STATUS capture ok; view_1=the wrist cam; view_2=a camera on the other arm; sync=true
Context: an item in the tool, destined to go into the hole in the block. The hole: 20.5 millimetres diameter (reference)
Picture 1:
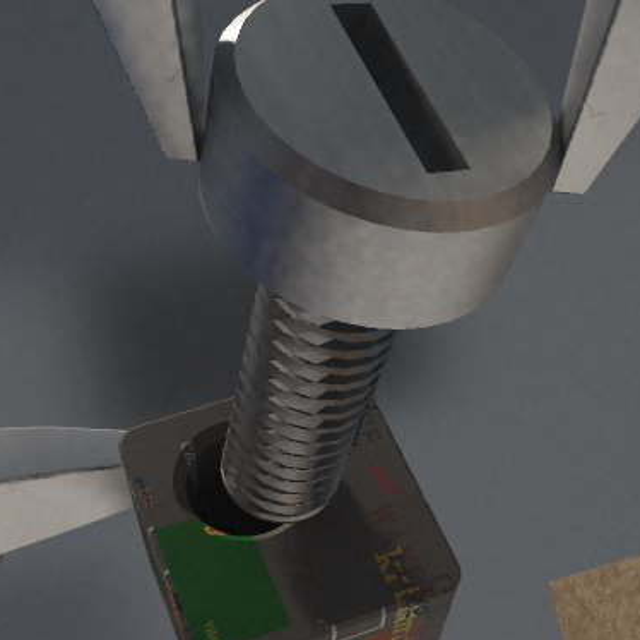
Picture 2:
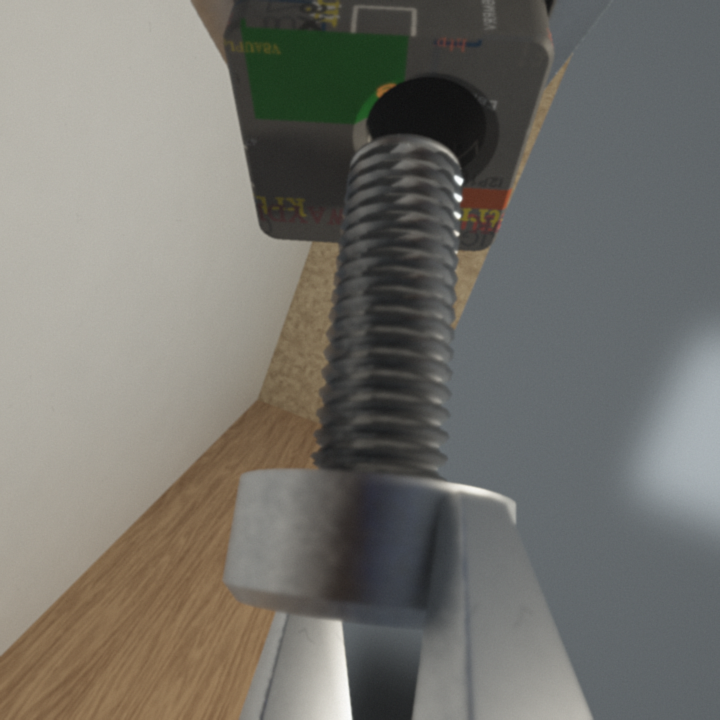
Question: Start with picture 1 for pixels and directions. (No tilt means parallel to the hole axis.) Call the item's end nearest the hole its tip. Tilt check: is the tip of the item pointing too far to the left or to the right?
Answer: left

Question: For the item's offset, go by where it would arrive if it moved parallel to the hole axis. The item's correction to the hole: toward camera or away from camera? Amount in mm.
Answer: Away from camera, 1.3 mm.

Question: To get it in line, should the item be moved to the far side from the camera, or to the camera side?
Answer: To the far side from the camera, 1.3 mm.

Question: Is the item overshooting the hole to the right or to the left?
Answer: right

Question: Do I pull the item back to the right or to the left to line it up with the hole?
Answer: left
